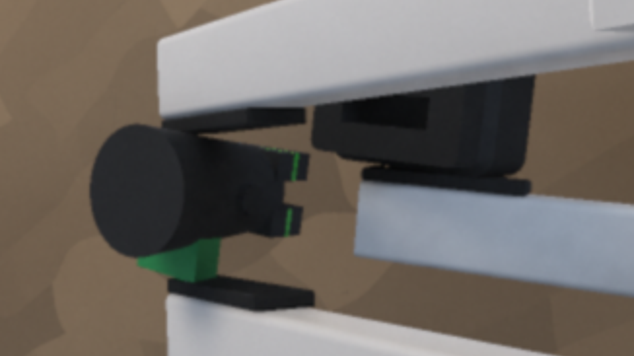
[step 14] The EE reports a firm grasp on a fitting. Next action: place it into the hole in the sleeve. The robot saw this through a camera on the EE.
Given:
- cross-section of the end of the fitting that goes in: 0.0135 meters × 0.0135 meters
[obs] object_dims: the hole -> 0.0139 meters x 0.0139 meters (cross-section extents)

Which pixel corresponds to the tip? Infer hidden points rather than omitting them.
[271, 187]

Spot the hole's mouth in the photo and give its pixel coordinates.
[386, 81]

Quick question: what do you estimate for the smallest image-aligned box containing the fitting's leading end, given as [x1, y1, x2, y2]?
[236, 144, 309, 232]

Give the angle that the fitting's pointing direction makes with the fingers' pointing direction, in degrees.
68

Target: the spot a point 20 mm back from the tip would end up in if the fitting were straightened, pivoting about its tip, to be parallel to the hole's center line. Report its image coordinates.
[197, 189]

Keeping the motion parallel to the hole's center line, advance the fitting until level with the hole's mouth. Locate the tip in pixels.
[275, 187]

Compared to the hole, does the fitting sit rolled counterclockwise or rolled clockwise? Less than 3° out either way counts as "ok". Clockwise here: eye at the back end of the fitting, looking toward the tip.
ok

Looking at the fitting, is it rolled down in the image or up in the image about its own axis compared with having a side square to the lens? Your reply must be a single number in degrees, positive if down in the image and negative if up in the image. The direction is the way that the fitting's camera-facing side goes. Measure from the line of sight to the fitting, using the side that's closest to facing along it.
11

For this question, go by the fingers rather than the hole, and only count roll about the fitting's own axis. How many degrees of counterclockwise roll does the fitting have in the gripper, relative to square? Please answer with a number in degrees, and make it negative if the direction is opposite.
-10

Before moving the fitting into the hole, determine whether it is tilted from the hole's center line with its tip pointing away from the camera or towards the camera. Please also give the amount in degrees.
0°

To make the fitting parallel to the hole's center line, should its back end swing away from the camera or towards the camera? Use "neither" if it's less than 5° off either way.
neither

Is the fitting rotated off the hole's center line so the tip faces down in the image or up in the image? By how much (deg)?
0°

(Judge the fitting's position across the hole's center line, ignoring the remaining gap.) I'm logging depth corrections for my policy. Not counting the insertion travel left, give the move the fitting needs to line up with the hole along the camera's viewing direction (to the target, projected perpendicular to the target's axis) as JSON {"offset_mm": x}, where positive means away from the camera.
{"offset_mm": -18.7}

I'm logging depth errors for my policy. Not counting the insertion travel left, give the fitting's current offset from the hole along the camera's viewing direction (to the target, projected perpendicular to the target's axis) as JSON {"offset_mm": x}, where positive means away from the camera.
{"offset_mm": 18.7}

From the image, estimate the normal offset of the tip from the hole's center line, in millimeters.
25.9
